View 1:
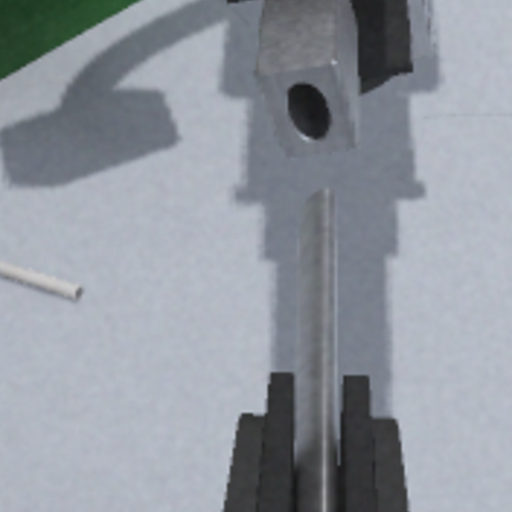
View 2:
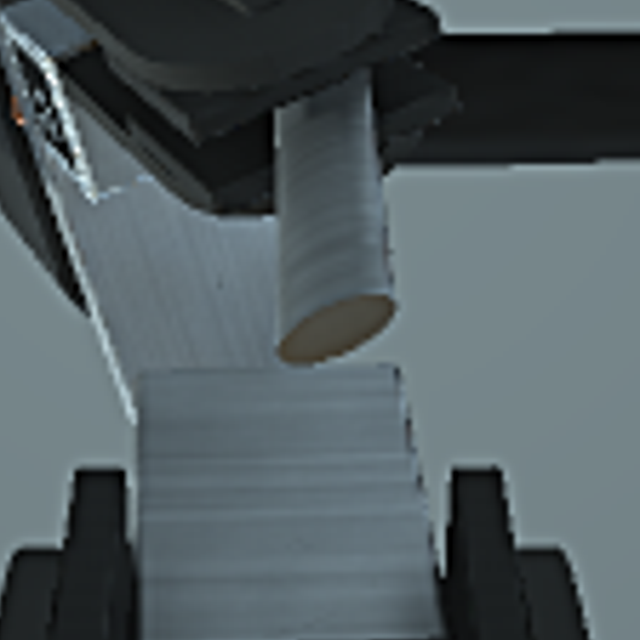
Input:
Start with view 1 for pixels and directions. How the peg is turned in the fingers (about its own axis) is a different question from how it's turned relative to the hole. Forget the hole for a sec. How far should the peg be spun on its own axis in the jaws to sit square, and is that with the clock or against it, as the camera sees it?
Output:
16.4 degrees against the clock

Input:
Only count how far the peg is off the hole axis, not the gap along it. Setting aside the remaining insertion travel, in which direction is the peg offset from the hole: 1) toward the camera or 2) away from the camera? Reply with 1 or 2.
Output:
2

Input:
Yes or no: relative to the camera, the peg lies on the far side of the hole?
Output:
Yes

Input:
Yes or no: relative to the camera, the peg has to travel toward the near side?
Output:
Yes

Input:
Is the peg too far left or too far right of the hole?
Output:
right

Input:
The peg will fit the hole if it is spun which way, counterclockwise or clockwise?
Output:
counterclockwise

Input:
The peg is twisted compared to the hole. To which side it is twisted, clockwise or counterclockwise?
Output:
Clockwise

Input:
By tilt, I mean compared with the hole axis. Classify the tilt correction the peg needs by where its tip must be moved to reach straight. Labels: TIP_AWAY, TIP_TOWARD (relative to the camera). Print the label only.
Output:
TIP_AWAY

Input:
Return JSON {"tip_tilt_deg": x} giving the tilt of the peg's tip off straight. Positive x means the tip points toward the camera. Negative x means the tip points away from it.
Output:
{"tip_tilt_deg": 2.7}
